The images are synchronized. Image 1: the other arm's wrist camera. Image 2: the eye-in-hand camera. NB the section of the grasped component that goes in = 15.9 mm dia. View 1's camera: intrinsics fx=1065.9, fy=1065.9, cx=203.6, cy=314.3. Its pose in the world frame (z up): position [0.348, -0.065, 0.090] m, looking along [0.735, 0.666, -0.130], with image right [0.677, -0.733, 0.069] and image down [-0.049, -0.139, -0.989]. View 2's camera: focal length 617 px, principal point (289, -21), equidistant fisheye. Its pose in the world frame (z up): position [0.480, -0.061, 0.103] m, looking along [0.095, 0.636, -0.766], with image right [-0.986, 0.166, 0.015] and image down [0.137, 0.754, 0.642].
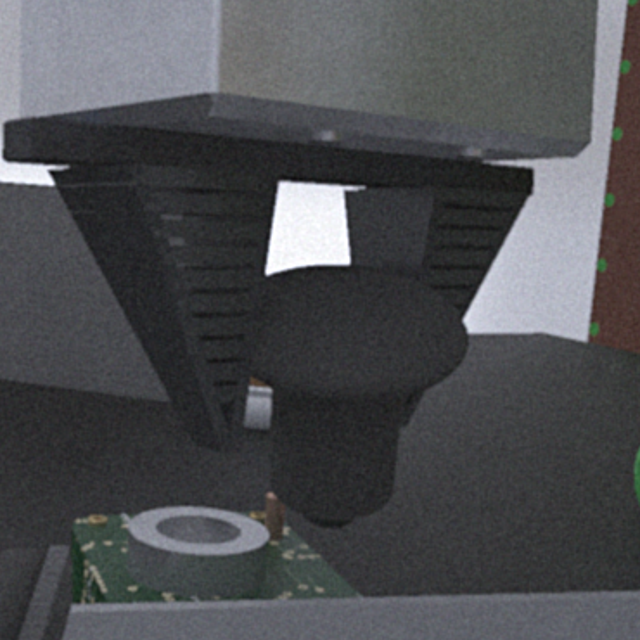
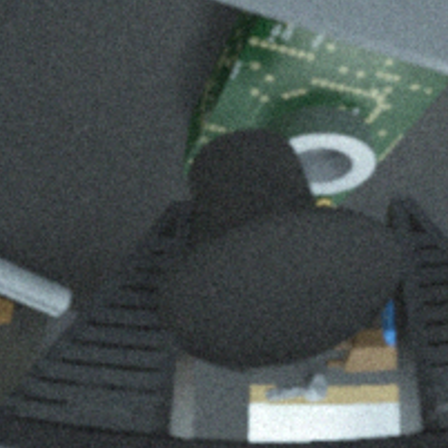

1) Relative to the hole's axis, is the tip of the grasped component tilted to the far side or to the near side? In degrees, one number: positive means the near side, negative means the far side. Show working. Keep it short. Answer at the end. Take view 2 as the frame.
If it were straight, the grasped component would be seen about 56° from end-on
It's seen about 43° from end-on
Its rear end leans 56 - 43 = 13° to the near side, so its tip points to the far side
Answer: -13
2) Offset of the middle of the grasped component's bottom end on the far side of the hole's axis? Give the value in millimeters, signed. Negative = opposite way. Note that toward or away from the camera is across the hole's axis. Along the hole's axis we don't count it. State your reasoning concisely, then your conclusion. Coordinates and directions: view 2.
View 2: tip at (236, 149), hole at (319, 166)
View 1: tip at (328, 512), hole at (198, 529)
Let g be the gap along the axis, d the offset away from view 2's camera, and s the offset to the right in view 2
s ≈ -18.3 mm
In view 2 it looks -4.4 mm out along the axis: 0.84 g + 0.54 d + 0.04 s = -4.4
In view 1 it looks 23.9 mm across the axis (right is positive): -0.62 d - 0.78 s = 23.9
Solving: g = 5.6 mm, d = -15.5 mm
Answer: -15.5
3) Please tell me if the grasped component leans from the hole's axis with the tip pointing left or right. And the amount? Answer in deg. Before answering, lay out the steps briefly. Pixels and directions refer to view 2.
Tip at (236, 149)
30 mm back along its center line: (271, 258)
If it were straight, that would be at (231, 281)
The difference has a component of 41.4 px right
At about 5.6 px/mm, that's 41.4 / 5.6 = 7.4 mm
Its rear end leans asin(7.4 / 30) = 14° that way, so its tip points left
Answer: 14 degrees left
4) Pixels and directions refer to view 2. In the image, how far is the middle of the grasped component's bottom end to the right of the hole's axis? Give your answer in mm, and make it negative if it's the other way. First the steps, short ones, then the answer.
Tip at (236, 149), hole at (319, 166)
Gap along the axis ≈ 5.3 mm
Pushed straight in, it lands at (237, 129)
Its miss has a component of 81.4 px left
Scale that way ≈ 4.45 px/mm
Offset = 81.4 / 4.45 = 18.3 mm
Answer: -18.3
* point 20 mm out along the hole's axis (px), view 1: (205, 425)
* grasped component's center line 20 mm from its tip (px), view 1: (334, 420)
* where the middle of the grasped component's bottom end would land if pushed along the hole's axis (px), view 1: (326, 539)
